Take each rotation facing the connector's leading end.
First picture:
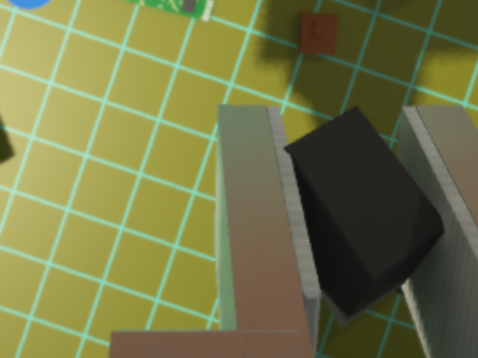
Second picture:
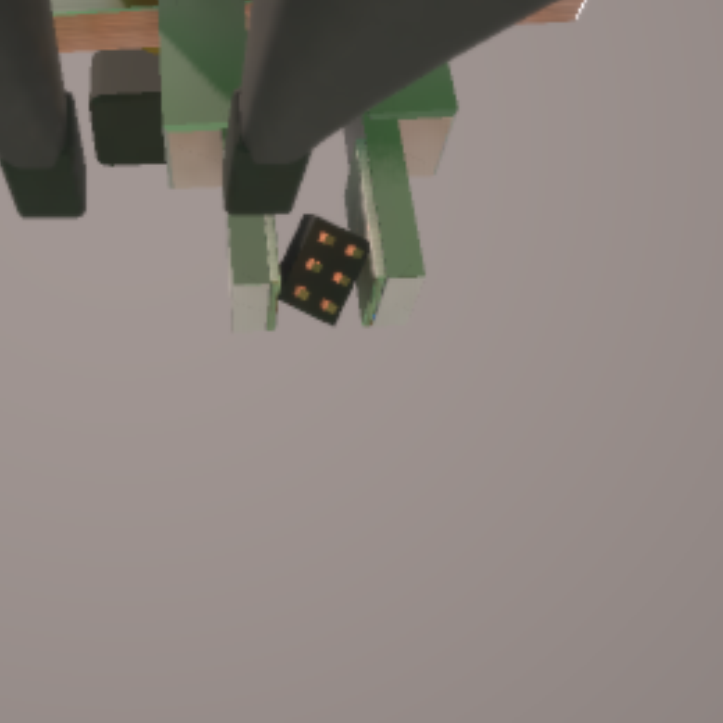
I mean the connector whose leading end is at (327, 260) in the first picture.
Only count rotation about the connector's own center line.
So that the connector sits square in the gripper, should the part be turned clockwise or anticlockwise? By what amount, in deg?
29° anticlockwise
